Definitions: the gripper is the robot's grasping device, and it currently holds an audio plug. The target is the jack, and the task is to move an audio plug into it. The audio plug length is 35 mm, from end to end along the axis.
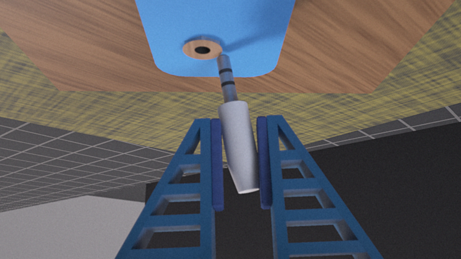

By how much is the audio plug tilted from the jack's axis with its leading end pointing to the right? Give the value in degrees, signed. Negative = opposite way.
-10

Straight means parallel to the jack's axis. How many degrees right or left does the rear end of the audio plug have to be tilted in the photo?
10° left.

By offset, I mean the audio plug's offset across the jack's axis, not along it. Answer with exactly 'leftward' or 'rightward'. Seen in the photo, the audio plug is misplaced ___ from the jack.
rightward

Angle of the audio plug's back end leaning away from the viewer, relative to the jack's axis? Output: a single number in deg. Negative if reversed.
1

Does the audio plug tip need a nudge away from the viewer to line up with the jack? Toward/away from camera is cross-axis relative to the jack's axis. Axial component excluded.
No

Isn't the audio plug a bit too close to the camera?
No
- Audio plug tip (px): (222, 56)
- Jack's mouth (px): (202, 50)
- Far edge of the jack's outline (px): (202, 54)
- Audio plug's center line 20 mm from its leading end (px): (236, 129)
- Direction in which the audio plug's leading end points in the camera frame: [-0.18, -0.94, 0.28]
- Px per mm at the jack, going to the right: 4.0

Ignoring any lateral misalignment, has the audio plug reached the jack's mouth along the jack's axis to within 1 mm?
Yes
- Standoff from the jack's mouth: 0.4 mm
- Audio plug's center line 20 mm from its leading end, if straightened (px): (222, 130)
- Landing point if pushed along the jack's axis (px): (222, 55)
